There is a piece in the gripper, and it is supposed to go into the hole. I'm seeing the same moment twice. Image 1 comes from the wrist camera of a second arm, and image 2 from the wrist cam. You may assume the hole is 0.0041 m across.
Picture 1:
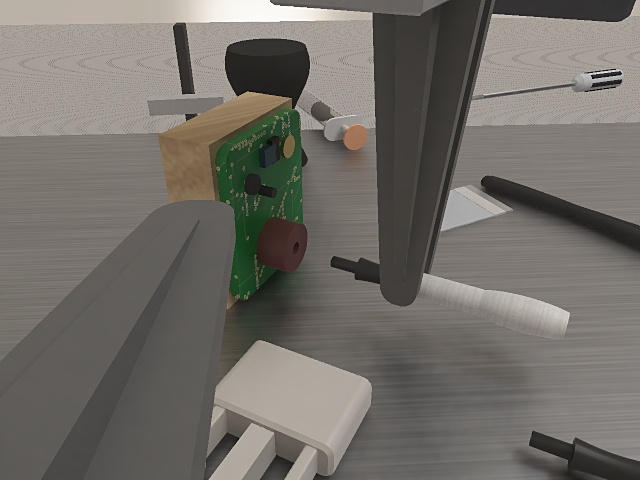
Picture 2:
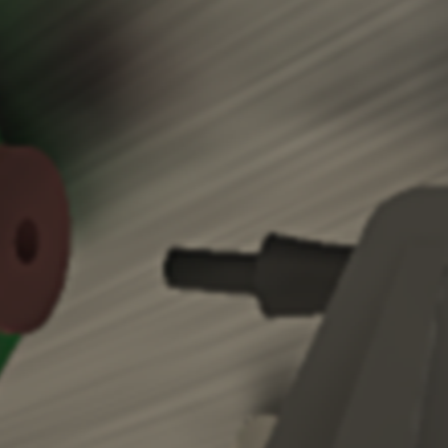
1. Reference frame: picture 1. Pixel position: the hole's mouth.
(295, 248)

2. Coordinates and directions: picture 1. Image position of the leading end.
(332, 261)

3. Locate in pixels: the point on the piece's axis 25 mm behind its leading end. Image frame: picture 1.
(409, 282)

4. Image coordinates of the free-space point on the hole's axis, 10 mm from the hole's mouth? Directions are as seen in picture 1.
(323, 255)

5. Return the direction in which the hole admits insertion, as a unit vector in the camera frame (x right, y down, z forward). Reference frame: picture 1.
[-0.89, -0.24, 0.38]

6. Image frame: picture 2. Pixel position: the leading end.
(171, 267)

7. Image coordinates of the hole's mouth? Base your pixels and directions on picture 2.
(27, 241)

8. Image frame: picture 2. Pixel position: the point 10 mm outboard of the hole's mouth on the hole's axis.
(126, 250)

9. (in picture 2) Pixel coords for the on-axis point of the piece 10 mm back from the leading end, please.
(282, 276)

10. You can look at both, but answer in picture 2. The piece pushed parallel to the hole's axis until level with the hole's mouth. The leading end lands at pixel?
(32, 254)

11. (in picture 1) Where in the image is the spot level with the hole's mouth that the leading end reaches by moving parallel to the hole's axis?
(293, 250)

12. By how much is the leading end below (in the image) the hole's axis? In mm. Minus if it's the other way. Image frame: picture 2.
1.1

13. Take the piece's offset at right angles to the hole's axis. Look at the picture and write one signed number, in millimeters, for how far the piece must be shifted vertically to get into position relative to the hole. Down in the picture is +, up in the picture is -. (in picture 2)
-1.1 mm

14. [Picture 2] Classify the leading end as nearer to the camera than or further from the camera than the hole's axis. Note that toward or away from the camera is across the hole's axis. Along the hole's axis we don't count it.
Further

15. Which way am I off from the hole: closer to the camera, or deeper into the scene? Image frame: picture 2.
Deeper into the scene.

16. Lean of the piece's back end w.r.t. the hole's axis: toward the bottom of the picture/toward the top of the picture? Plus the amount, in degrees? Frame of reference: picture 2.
0°

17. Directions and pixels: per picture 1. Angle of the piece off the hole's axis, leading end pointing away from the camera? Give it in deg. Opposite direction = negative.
0
